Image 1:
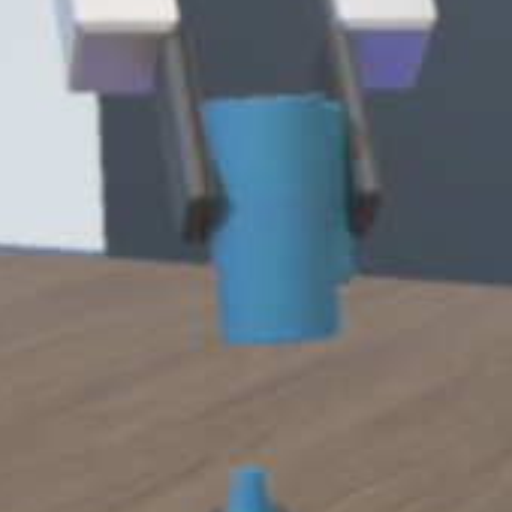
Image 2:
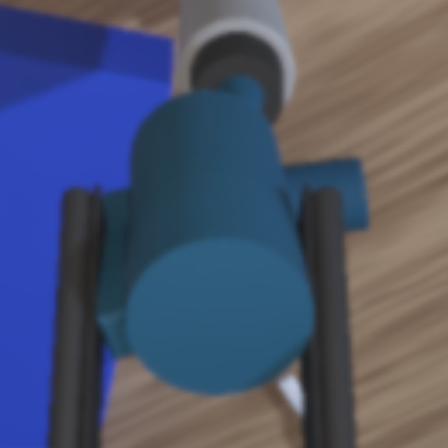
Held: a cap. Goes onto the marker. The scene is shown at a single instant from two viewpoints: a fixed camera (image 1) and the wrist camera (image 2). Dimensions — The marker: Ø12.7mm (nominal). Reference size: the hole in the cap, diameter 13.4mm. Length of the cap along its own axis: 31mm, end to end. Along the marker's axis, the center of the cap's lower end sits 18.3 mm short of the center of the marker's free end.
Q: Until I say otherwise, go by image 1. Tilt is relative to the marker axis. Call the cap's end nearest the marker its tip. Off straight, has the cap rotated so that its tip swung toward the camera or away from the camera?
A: Toward the camera
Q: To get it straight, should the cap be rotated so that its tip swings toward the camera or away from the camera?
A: Away from the camera
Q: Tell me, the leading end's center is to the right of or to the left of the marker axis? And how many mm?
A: 4.8 mm right
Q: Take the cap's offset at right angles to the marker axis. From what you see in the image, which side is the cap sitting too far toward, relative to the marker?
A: The right
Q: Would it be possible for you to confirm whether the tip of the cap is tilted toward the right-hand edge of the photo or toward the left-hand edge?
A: It is tilted toward the right-hand edge.
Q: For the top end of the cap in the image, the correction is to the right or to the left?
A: right
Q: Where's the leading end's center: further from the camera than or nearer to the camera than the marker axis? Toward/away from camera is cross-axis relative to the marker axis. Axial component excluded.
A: nearer
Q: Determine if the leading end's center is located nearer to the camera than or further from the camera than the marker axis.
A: nearer
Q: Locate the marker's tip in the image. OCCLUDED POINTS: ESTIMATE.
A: (246, 470)
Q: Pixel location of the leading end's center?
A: (280, 336)
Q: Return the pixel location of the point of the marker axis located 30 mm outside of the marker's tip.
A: (240, 247)
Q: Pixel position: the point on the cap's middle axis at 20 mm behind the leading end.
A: (268, 182)
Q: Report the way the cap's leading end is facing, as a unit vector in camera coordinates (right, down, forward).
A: [0.05, 0.97, 0.24]
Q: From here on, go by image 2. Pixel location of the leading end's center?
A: (204, 157)
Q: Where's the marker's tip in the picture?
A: (240, 115)
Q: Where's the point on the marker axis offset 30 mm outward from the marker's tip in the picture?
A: (251, 218)
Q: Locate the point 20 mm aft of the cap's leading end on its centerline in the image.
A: (213, 254)
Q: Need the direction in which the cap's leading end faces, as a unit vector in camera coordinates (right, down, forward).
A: [-0.04, -0.45, 0.89]
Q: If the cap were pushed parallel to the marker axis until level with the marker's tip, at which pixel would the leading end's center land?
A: (203, 101)
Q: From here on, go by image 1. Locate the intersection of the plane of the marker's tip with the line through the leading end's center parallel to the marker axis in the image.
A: (283, 471)
